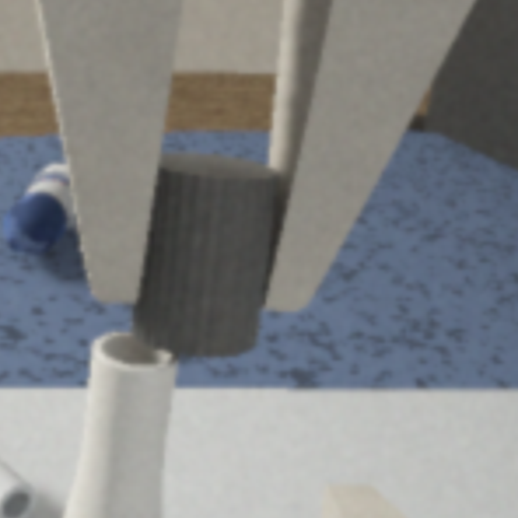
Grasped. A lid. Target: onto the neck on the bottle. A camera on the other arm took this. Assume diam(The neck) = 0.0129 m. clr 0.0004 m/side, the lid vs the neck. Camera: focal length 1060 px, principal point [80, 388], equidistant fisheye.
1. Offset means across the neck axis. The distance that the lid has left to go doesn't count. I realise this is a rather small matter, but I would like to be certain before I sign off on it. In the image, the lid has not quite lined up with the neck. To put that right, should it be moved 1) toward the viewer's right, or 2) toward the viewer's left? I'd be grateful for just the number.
2
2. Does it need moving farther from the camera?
No.
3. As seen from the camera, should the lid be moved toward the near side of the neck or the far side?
near
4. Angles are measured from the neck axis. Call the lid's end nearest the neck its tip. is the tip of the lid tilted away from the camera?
no
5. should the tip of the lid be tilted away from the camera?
yes
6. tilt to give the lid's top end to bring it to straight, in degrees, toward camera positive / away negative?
+6°
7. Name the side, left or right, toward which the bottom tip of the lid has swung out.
right
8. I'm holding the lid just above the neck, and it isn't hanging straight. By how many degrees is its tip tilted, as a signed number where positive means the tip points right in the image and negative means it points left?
2°
